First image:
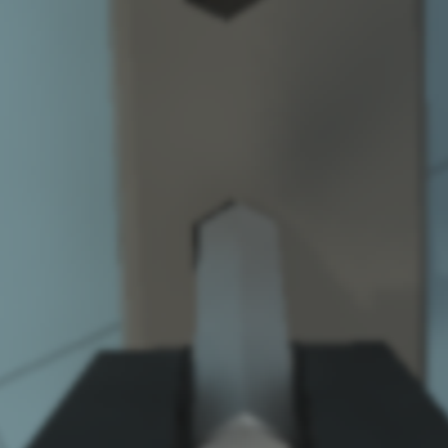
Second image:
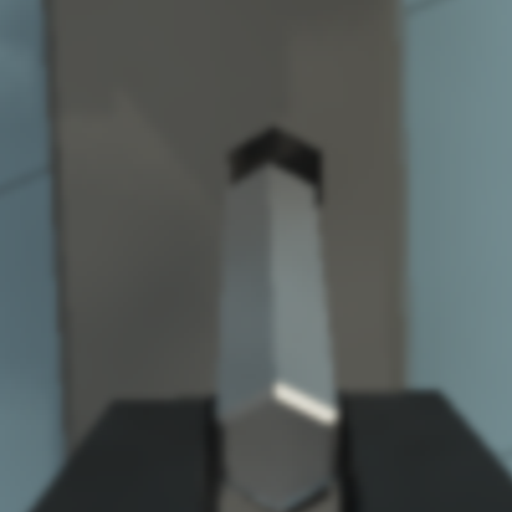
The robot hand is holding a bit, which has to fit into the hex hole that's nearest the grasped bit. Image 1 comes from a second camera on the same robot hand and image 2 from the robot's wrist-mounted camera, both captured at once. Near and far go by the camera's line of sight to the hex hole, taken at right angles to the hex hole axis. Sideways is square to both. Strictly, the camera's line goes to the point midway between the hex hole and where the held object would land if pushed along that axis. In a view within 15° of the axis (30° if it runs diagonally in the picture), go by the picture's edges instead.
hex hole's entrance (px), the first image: [232, 245]
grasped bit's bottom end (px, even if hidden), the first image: [238, 243]
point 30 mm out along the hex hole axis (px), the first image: [277, 345]
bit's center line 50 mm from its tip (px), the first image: [244, 436]
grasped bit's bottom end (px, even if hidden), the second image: [270, 211]
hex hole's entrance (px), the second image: [275, 177]
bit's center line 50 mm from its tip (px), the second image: [276, 414]
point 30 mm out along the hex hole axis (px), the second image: [230, 276]
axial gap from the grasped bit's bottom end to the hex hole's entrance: 0.50 cm
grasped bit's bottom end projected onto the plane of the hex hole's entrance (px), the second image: [277, 196]
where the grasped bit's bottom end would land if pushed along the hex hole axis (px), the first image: [231, 228]
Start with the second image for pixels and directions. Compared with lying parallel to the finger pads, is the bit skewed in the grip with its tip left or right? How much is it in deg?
0.0°
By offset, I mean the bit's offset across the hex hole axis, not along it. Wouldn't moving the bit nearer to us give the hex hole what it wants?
Yes
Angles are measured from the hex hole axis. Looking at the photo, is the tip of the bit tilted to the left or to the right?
To the left.
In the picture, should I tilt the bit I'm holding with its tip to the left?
No
